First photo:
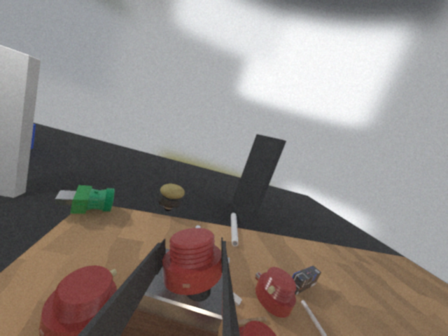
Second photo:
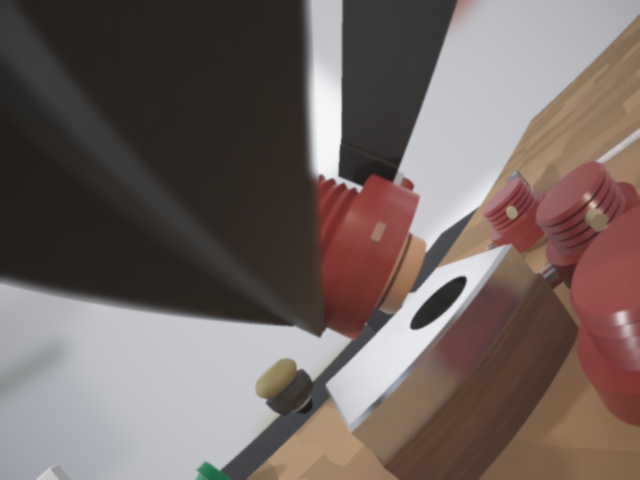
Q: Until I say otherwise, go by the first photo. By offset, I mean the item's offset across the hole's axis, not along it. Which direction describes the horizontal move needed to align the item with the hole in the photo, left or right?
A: Right
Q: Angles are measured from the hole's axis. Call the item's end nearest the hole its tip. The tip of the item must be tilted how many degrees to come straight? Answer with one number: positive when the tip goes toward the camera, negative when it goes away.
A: -8°
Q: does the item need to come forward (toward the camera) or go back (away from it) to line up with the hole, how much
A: back, 14.4 mm
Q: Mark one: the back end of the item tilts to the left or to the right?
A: left
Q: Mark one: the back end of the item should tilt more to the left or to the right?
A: right
